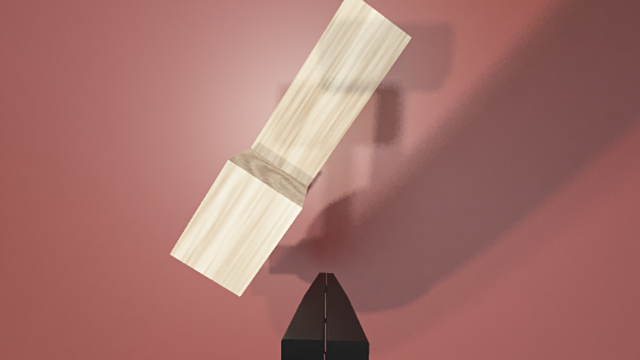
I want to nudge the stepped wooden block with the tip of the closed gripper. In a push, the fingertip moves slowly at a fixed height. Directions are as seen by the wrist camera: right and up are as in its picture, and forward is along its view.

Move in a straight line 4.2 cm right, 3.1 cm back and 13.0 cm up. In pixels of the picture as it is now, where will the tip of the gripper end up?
(423, 5)

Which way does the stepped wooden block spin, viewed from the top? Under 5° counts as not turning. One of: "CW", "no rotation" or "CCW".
no rotation

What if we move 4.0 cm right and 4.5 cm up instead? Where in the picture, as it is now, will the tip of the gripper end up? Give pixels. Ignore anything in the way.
(400, 196)

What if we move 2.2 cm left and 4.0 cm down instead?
(286, 354)

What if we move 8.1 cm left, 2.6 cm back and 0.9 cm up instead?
(148, 278)
